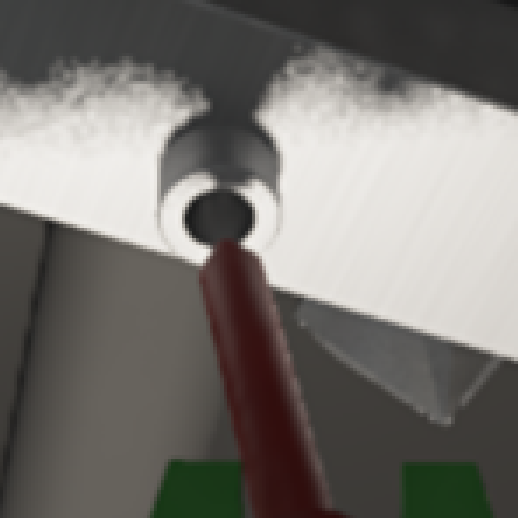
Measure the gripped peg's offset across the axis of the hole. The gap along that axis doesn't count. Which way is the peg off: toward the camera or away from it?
Toward the camera, 3 mm.

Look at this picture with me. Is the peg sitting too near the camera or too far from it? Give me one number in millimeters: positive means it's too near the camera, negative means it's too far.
+3 mm

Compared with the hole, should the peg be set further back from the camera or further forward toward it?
Further back

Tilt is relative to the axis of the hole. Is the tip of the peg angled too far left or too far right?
Too far left
